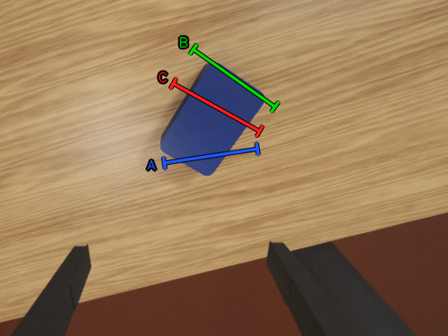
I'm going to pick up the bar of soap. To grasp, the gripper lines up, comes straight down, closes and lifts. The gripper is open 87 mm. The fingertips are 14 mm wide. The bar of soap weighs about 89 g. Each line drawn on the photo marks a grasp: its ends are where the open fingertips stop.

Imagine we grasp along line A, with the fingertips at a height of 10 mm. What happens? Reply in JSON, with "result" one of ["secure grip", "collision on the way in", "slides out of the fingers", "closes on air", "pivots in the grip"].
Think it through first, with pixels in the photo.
Open fingertips: [164, 163] and [257, 148]
Way in: clear.
The fingers overlap it by 15 mm from their tips.
They meet a corner or a slope.
That's too steep for friction to hold.
Answer: {"result": "slides out of the fingers"}
